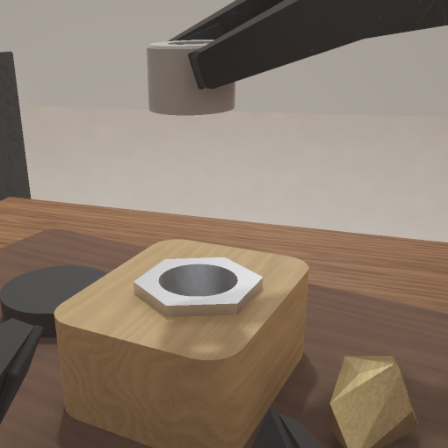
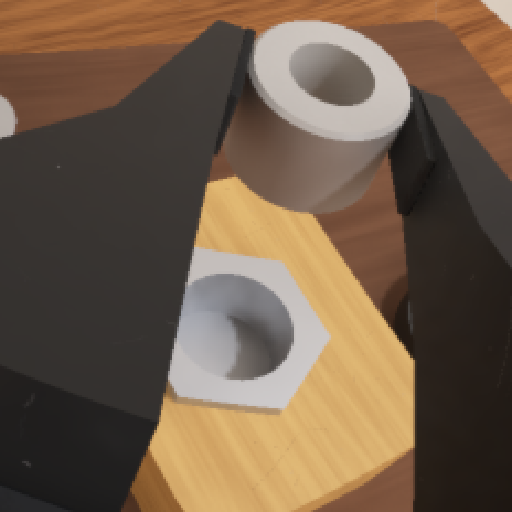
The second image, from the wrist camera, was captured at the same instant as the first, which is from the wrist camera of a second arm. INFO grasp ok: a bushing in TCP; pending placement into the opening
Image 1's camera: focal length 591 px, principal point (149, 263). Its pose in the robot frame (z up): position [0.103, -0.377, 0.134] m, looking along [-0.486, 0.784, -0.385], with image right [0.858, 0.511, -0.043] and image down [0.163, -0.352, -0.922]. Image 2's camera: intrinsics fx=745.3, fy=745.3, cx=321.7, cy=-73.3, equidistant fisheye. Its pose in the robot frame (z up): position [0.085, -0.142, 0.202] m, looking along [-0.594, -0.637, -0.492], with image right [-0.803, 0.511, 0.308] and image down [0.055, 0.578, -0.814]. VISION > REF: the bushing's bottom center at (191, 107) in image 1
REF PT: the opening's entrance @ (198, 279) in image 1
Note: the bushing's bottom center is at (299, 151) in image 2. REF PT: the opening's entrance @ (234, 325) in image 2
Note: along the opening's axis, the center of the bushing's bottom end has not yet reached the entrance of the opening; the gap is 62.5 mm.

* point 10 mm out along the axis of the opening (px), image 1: (197, 254)
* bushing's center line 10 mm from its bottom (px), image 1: (191, 75)
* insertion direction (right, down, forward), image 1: [0.04, 0.92, 0.39]
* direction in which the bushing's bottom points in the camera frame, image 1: [0.04, 0.91, 0.40]
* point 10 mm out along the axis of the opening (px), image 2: (243, 306)
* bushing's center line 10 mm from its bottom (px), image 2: (315, 113)
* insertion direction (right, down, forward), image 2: [-0.31, 0.81, 0.49]
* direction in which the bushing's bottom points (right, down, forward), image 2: [-0.29, 0.82, 0.49]
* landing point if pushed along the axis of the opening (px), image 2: (223, 311)
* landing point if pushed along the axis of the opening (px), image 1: (194, 284)
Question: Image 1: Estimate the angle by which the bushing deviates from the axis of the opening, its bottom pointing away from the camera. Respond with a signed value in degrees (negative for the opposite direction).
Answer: 1
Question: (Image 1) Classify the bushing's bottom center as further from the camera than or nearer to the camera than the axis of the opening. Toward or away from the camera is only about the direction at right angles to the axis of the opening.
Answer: nearer
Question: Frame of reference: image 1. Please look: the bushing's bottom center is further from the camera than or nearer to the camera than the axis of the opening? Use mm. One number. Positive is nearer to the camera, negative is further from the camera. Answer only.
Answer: 4.0
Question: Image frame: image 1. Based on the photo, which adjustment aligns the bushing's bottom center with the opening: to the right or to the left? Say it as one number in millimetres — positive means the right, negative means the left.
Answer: 1.3
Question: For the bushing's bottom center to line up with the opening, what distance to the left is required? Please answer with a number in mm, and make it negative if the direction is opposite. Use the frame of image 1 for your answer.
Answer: -1.3
